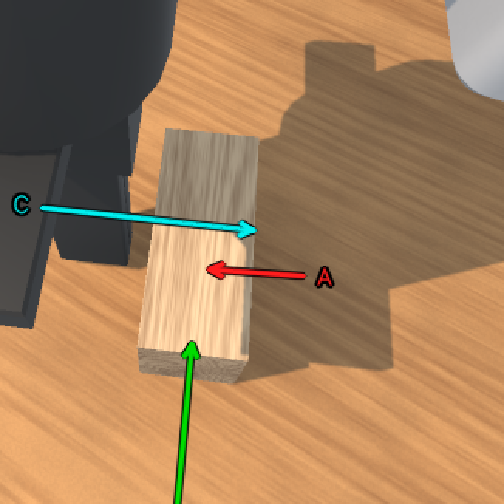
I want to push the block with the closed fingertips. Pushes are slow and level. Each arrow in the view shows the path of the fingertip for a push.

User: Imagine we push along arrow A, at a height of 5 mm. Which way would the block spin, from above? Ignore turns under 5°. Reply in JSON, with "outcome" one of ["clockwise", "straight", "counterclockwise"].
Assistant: {"outcome": "straight"}
